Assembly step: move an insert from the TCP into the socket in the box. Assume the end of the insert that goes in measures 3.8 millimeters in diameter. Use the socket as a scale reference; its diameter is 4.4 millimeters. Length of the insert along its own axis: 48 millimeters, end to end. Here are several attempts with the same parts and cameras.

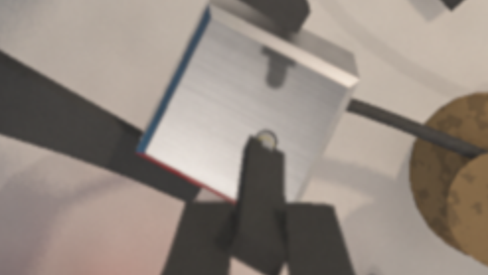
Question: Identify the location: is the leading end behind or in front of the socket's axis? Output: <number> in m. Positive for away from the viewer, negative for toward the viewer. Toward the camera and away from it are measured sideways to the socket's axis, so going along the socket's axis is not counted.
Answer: -0.0048
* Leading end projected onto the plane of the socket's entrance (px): (265, 116)

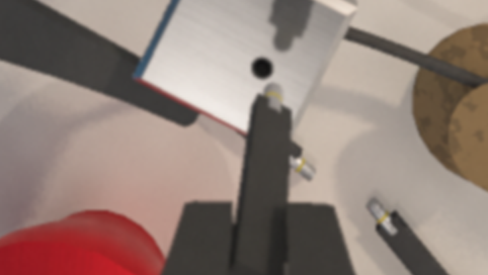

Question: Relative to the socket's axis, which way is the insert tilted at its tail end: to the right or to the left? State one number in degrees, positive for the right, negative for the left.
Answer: 0

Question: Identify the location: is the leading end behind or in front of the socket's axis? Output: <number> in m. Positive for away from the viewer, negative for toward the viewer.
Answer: +0.0003

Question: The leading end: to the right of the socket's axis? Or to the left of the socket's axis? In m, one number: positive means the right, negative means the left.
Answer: +0.0025
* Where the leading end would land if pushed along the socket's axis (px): (274, 71)
